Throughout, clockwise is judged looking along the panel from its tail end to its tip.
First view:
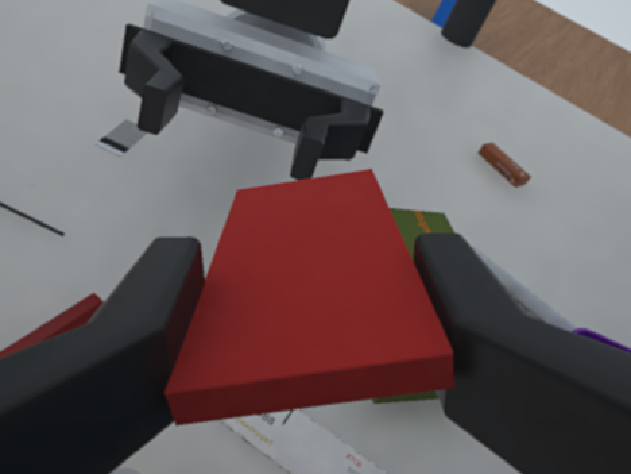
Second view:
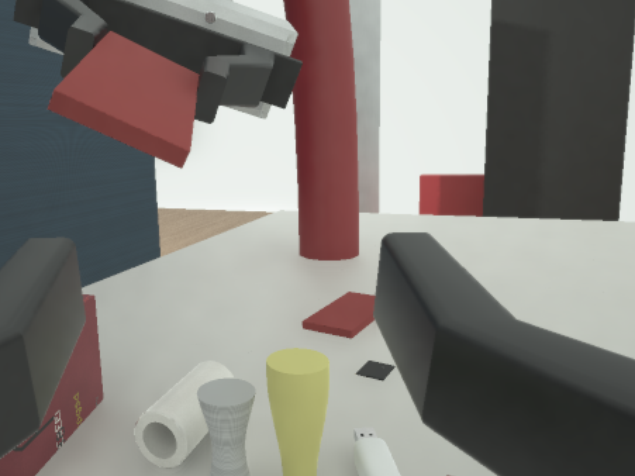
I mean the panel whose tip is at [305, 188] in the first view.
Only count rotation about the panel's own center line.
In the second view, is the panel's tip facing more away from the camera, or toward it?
Toward
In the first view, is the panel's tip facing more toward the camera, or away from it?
Away
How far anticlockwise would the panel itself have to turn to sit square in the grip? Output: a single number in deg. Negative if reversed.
-8
